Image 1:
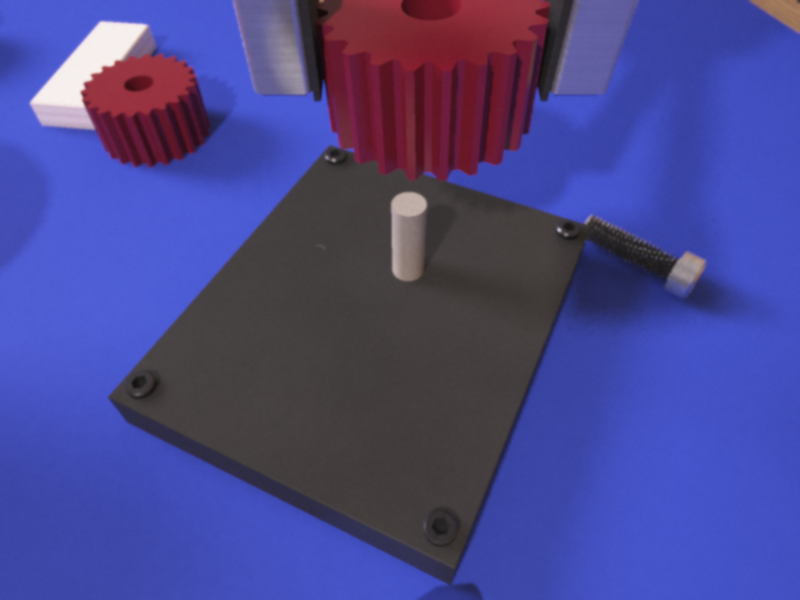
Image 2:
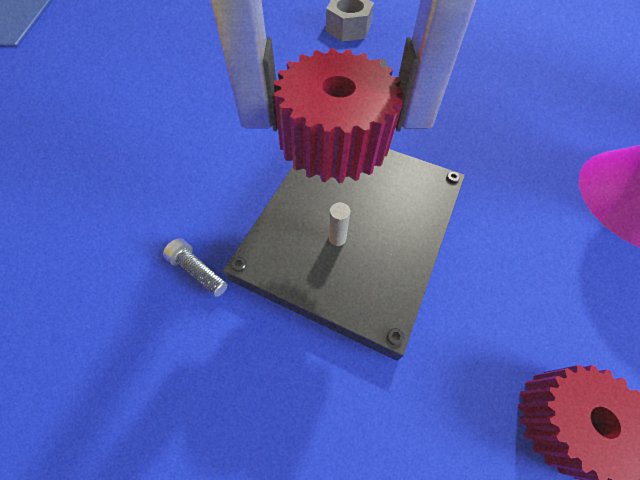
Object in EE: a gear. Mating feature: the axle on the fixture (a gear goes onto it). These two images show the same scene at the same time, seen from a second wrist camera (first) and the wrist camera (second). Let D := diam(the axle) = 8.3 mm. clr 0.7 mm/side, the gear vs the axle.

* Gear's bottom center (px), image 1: [430, 113]
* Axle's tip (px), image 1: [409, 204]
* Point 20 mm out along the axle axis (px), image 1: [410, 133]
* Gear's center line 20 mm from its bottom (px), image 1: [431, 7]
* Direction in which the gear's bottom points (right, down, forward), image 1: [0.03, 0.60, 0.80]
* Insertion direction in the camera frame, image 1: [0.00, 0.62, 0.79]
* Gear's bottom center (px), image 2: [334, 140]
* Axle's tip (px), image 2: [340, 210]
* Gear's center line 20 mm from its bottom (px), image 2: [338, 87]
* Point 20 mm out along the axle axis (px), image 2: [343, 179]
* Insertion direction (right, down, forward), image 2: [0.00, 0.48, 0.88]
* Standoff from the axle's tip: 0.0307 m
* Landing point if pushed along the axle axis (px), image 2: [331, 194]
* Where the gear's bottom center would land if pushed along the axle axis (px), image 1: [424, 229]
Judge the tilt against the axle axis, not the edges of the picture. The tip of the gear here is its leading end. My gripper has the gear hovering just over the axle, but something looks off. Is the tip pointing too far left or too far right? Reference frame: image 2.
Too far left.
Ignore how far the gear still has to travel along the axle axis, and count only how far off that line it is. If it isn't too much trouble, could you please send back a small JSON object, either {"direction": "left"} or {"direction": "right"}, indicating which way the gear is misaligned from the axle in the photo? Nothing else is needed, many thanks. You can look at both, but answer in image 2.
{"direction": "left"}
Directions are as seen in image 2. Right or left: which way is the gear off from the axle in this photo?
It's off to the left.
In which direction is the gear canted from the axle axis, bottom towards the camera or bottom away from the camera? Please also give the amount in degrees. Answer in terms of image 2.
Towards, 1 degree
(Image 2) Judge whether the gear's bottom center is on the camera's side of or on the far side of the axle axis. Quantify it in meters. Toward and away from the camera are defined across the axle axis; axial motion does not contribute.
Far side, 0.0081 m
